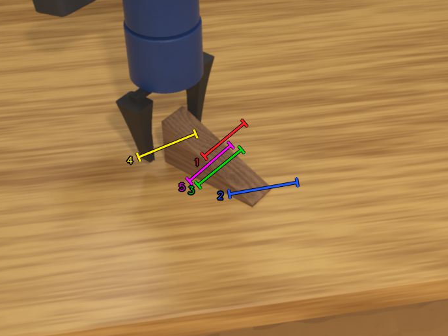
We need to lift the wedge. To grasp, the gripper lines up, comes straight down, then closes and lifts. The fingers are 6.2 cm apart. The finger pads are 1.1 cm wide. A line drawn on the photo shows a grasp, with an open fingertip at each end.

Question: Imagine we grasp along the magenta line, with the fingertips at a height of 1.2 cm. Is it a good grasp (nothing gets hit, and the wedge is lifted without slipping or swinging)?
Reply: Yes
